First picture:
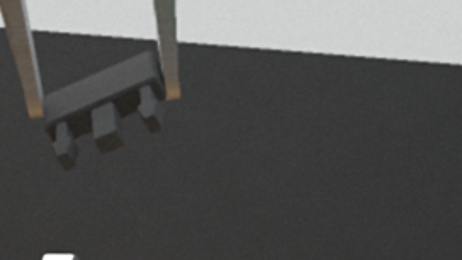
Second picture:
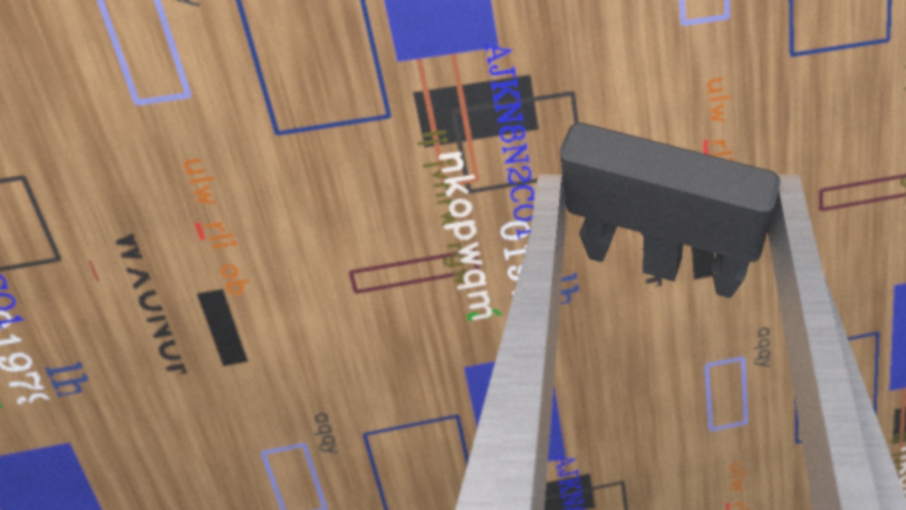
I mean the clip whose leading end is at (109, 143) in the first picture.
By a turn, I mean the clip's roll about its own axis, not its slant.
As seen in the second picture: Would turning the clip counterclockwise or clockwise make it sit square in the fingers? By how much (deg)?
17° counterclockwise
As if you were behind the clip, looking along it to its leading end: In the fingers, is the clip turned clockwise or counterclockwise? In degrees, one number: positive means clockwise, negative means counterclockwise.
17
